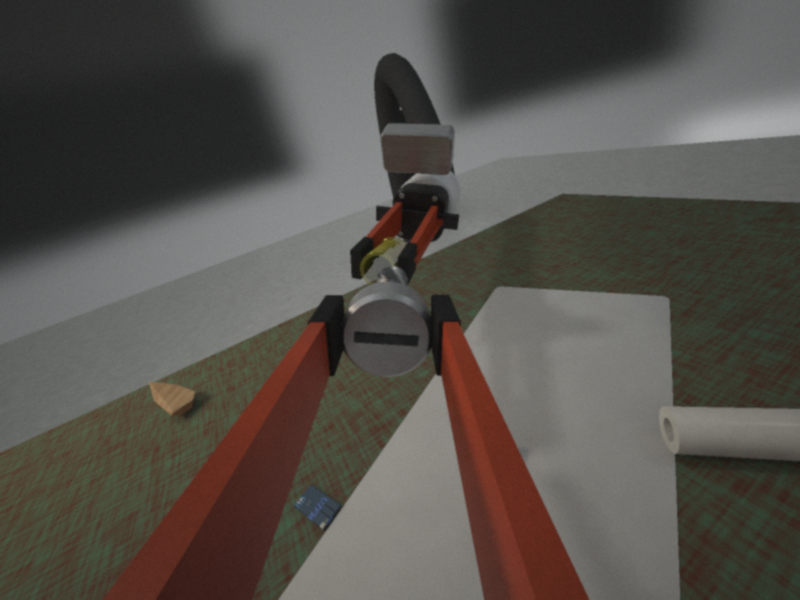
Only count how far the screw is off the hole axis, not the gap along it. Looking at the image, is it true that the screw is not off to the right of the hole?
No
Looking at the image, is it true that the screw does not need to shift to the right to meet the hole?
Yes
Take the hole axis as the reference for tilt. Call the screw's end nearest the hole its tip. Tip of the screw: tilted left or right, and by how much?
Left by 10°
